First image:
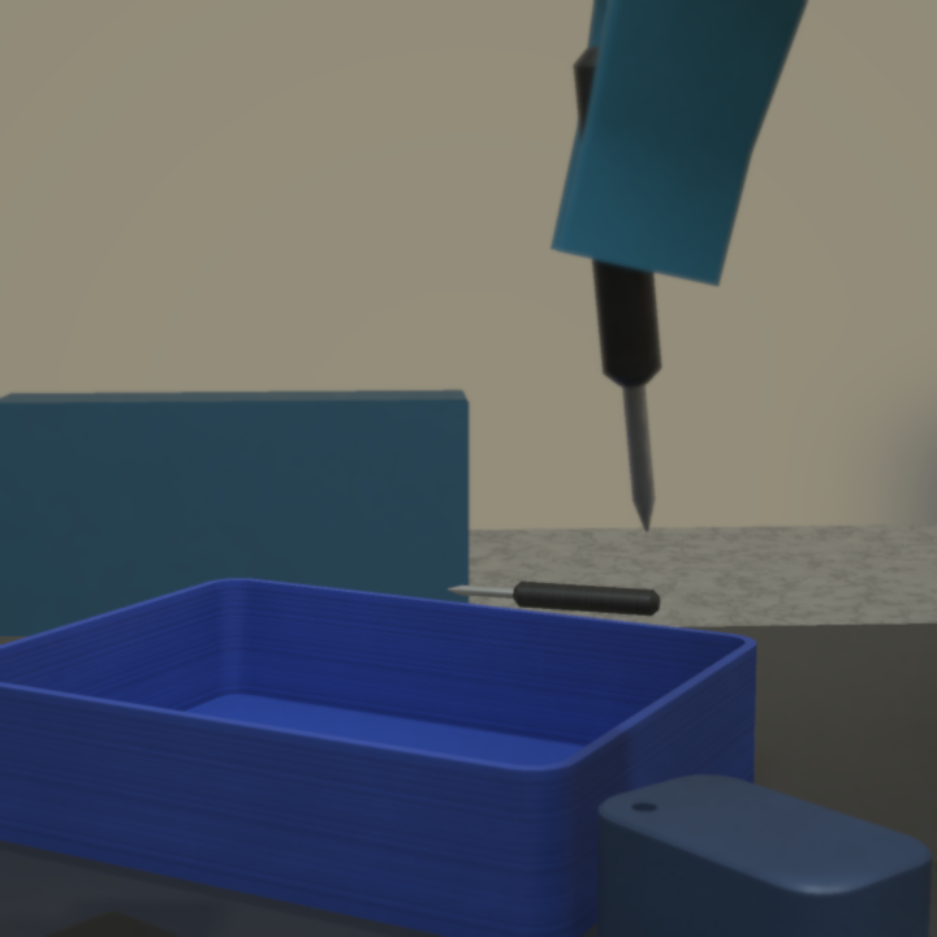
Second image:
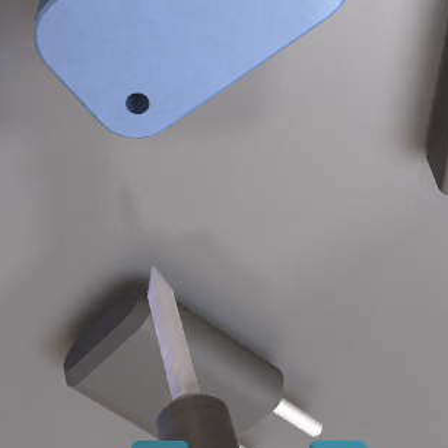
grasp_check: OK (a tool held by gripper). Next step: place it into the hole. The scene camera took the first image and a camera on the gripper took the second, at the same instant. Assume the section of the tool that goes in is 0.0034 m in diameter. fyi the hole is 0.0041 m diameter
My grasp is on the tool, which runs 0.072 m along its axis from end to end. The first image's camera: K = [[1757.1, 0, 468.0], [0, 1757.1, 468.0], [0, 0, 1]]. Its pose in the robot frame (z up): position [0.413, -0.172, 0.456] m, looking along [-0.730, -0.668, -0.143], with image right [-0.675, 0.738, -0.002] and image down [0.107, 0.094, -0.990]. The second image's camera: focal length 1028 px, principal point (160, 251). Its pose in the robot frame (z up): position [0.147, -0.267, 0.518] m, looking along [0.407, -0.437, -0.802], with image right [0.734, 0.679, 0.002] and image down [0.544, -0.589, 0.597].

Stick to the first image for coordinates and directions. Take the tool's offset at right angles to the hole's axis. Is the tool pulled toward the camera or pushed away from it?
pulled
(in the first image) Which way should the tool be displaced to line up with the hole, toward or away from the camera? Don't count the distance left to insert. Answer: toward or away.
away
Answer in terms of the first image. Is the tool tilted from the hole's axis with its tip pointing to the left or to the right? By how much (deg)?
right, 5°
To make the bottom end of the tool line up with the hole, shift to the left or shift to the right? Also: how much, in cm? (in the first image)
right, 0.02 cm
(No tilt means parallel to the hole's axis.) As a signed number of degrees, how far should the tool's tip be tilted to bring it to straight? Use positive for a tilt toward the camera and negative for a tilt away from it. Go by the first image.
+11°
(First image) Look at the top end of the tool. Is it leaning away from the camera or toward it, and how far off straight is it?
Toward the camera, 11 degrees
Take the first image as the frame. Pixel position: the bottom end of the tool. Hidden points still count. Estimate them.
(646, 530)
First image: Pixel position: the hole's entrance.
(644, 807)
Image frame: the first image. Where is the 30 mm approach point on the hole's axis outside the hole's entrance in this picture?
(646, 619)
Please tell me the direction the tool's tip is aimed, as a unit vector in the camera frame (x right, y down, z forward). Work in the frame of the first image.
[0.12, 0.94, 0.32]
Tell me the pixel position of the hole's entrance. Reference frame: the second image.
(137, 103)
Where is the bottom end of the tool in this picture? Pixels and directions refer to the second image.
(153, 267)
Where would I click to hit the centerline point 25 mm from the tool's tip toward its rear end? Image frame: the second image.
(191, 416)
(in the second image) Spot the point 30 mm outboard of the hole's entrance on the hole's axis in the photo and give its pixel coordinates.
(134, 204)
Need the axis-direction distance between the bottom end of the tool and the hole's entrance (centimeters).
4.43 cm
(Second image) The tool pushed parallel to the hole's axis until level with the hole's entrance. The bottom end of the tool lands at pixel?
(154, 106)
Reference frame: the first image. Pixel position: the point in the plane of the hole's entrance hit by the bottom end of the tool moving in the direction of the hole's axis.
(643, 813)
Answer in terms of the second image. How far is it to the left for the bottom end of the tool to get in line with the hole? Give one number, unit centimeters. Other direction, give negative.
0.29
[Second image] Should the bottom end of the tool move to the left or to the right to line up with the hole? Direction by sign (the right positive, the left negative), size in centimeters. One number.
-0.29
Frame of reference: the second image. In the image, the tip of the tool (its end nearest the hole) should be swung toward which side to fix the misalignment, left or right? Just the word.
right
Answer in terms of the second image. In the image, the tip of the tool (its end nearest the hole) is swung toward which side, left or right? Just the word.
left
